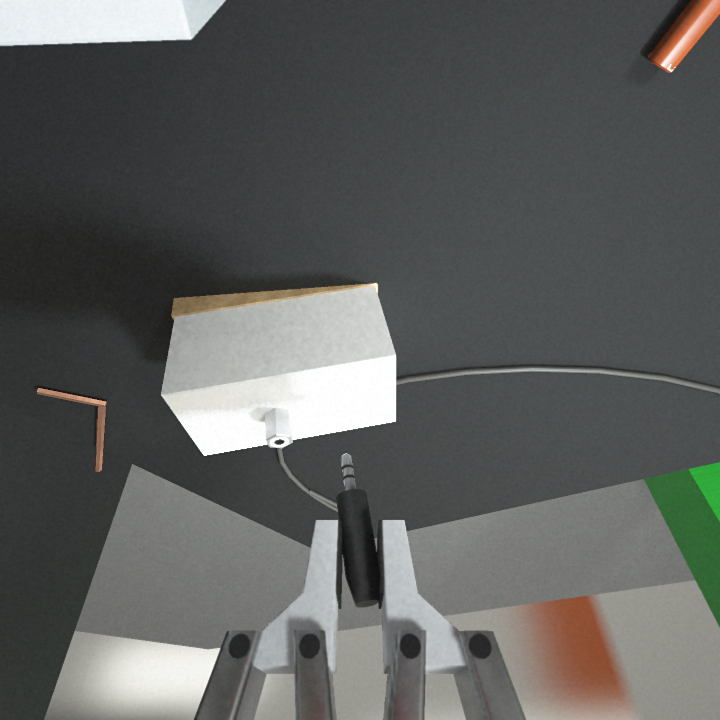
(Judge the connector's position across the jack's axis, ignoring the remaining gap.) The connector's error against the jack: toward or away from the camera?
Toward

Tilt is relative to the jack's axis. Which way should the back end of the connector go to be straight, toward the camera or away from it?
Away from the camera, by 2°.

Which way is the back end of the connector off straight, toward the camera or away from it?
Toward the camera, by 2°.

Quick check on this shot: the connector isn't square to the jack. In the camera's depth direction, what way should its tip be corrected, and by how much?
Toward the camera, 2°

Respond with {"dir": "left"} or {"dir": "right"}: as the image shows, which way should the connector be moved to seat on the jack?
{"dir": "left"}

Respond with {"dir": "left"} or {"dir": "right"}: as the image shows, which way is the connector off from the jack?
{"dir": "right"}
